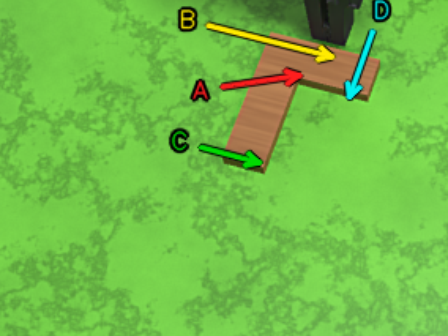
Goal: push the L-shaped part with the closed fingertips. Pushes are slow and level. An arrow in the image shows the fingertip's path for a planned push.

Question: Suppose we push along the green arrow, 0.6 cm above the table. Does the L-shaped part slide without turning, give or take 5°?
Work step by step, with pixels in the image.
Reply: The push goes from (201, 147) to (259, 162).
In the image, it goes mostly right.
The center of mass is at (291, 91).
The push's line passes below the center of mass.
Pushing right, below the center of mass, turns it counterclockwise.
Answer: No
